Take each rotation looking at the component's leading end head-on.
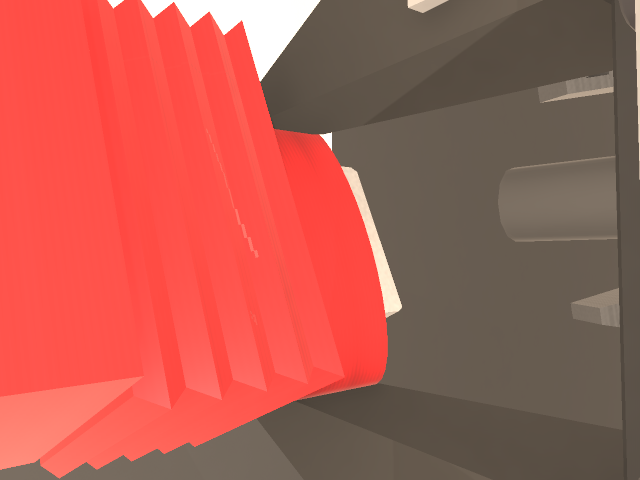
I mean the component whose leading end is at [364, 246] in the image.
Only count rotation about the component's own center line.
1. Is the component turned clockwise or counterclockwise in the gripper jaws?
Clockwise
